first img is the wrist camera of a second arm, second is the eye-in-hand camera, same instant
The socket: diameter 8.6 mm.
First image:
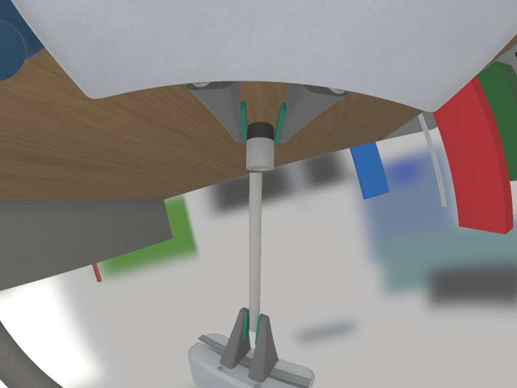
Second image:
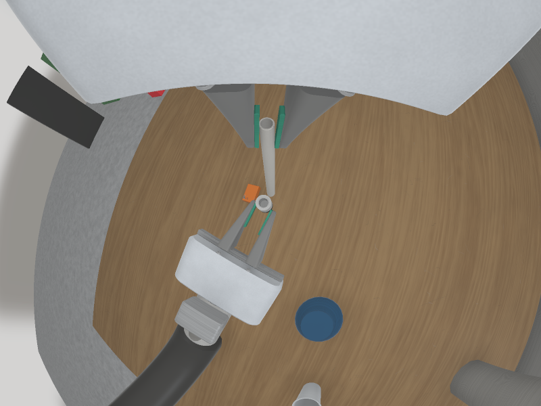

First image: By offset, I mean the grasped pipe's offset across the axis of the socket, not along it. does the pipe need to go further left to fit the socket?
no

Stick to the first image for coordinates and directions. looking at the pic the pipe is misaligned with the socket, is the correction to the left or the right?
to the right

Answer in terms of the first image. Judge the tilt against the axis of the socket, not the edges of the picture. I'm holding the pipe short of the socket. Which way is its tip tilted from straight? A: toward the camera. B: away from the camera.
A

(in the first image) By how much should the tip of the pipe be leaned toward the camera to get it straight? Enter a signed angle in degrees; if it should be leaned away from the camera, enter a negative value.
-7°

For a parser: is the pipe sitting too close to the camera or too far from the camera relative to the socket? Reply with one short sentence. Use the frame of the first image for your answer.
It is too far from the camera.
